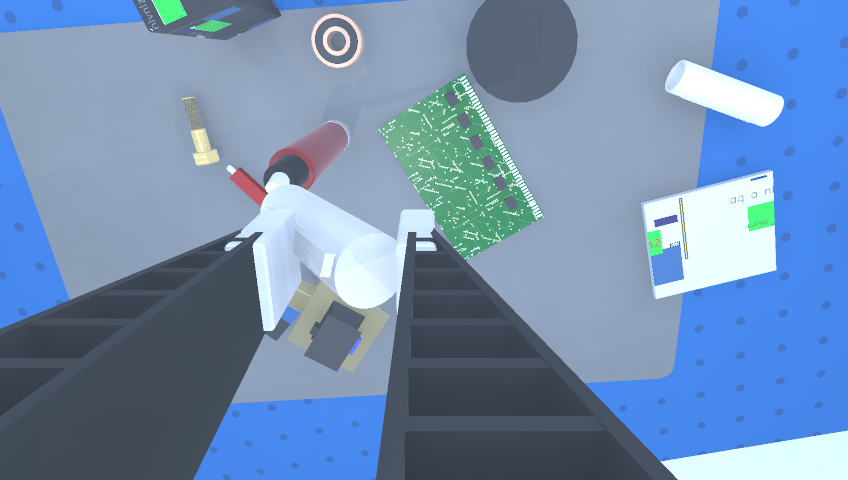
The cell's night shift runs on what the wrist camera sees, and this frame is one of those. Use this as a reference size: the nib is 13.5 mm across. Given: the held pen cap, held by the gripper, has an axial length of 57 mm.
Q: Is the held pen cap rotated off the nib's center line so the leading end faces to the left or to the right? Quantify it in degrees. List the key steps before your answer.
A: Leading end at (288, 211)
50 mm back along its center line: (357, 261)
If it were straight, that would be at (225, 279)
The difference has a component of 122.5 px to the right
At about 4.53 px/mm, that's 122.5 / 4.53 = 27.0 mm
Its rear end leans asin(27.0 / 50) = 33° that way, so its leading end points to the left
=> 33° left

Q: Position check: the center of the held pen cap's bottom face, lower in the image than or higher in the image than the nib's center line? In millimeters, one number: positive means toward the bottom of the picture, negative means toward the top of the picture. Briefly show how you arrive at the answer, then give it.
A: Leading end at (288, 211), nib at (271, 188)
Gap along the axis ≈ 15.3 mm
Pushed straight on, it lands at (300, 198)
Its miss has a component of 10.3 px toward the bottom of the picture
Scale that way ≈ 2.89 px/mm
Offset = 10.3 / 2.89 = 3.6 mm
=> 3.6

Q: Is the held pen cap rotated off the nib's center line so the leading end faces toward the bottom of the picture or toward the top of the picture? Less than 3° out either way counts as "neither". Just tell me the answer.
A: neither
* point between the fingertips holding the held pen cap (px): (350, 246)
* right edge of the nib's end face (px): (277, 188)
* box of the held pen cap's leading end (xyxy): [259, 184, 314, 238]
